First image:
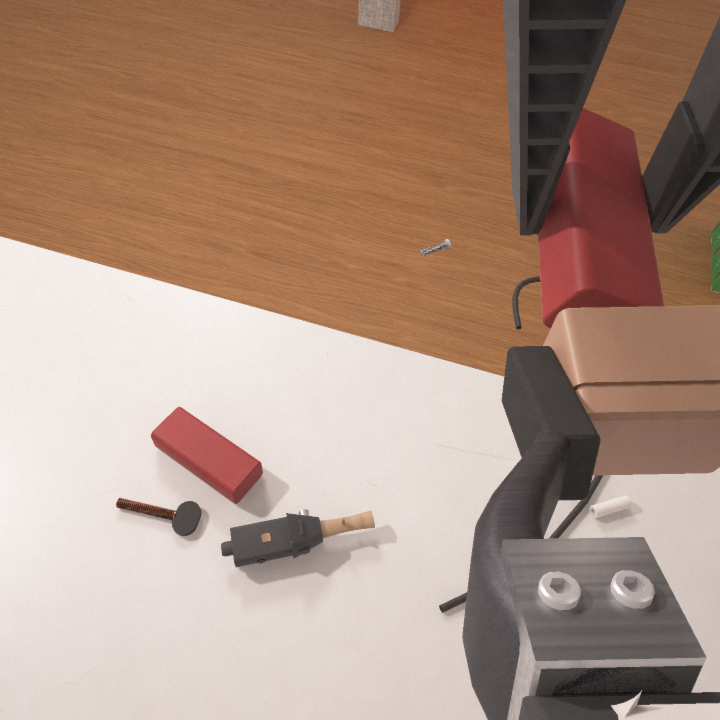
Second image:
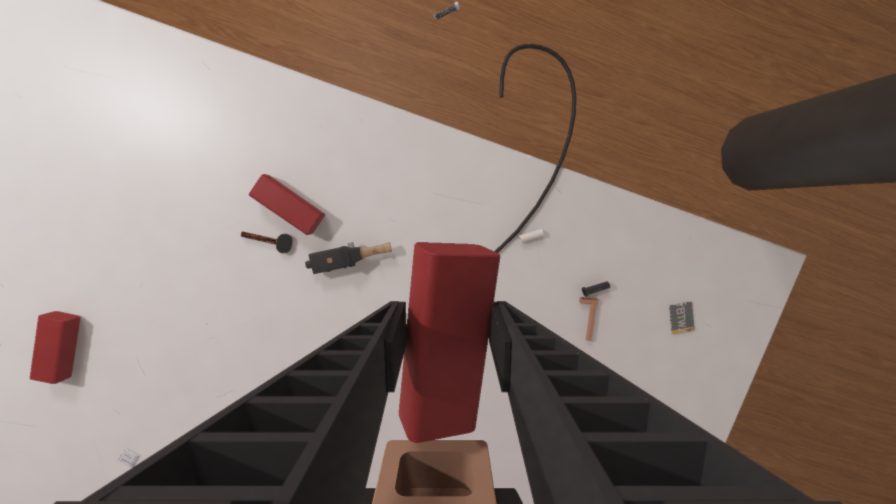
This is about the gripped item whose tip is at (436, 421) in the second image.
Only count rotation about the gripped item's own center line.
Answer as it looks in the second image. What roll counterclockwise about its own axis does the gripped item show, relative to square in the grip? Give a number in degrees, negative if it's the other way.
22.1

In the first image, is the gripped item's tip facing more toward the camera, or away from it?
toward

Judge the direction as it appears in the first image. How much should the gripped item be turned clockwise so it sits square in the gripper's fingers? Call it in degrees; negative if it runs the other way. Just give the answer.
-22.1

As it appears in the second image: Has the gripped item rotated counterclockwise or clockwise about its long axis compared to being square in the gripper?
counterclockwise

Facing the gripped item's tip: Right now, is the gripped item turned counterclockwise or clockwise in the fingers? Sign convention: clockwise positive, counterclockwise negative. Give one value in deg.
22.1

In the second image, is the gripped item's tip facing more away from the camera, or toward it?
away
